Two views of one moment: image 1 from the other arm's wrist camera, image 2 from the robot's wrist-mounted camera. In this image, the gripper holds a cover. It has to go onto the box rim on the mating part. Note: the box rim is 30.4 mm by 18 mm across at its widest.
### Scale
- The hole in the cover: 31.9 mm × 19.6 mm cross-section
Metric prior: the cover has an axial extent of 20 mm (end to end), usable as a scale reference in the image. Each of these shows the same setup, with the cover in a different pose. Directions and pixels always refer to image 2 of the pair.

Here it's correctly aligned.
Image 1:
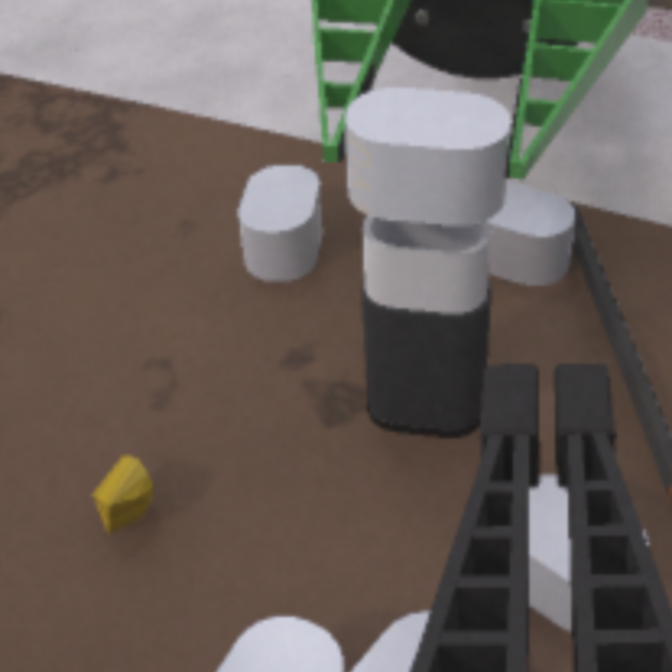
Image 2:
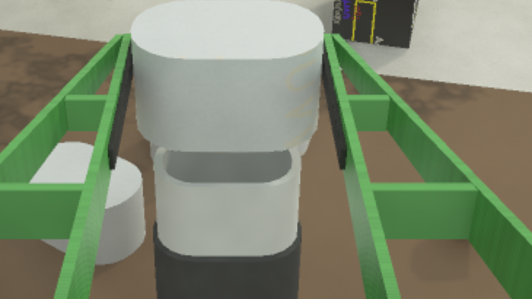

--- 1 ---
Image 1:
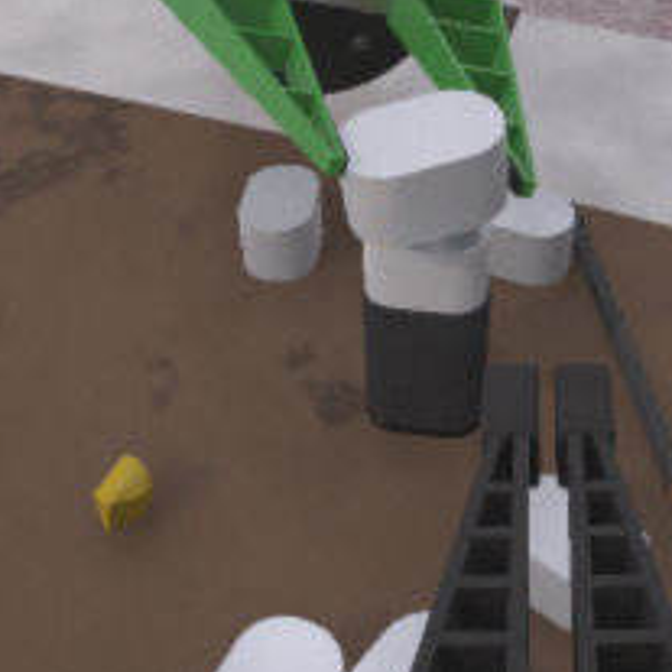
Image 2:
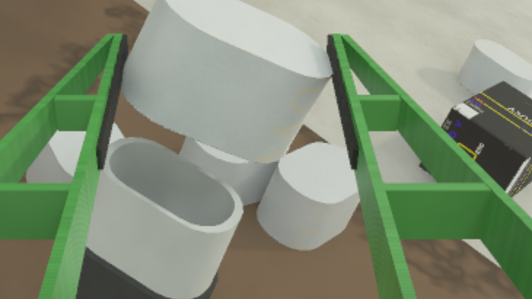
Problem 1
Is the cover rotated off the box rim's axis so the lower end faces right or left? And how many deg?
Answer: 6° left

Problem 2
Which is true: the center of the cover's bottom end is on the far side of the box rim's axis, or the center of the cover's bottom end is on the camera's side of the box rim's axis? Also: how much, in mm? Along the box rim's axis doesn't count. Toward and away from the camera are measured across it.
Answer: 8 mm to the far side

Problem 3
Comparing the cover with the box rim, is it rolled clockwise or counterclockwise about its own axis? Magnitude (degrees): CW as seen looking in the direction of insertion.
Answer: 26° counterclockwise

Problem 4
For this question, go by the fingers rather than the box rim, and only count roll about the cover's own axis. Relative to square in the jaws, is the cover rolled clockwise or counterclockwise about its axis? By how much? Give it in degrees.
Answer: 2° counterclockwise
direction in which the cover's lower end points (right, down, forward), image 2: [-0.44, 0.81, 0.38]

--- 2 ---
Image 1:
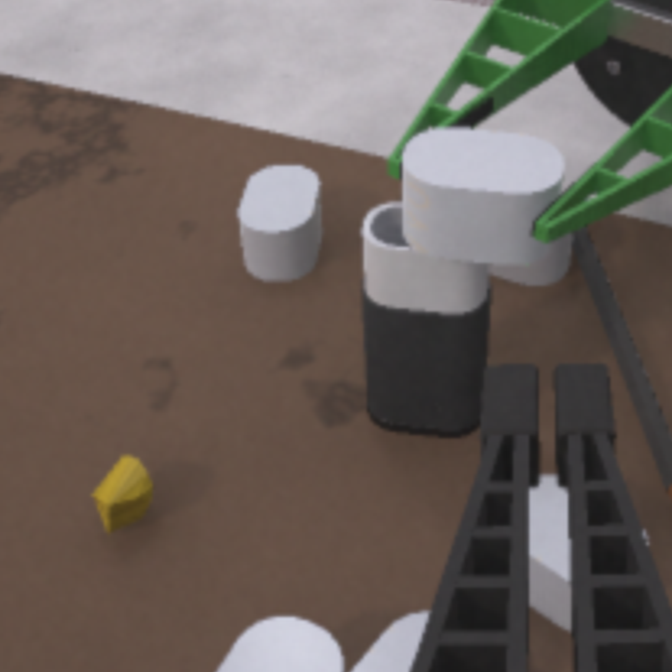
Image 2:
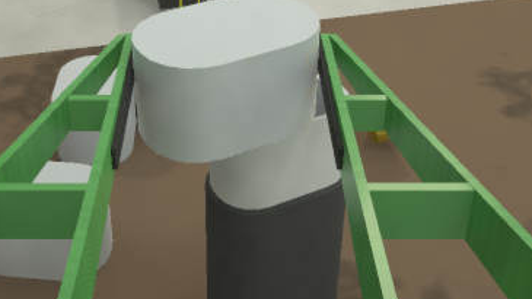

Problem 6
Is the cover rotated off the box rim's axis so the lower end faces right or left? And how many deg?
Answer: 1° right

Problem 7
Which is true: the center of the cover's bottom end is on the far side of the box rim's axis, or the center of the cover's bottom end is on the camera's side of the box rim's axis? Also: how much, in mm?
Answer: 7 mm to the camera's side

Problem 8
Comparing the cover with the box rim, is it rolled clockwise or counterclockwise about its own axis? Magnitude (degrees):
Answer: 1° counterclockwise

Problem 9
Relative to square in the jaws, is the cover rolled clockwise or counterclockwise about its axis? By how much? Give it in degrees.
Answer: 28° counterclockwise
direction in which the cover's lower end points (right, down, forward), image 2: [0.01, 0.87, 0.50]
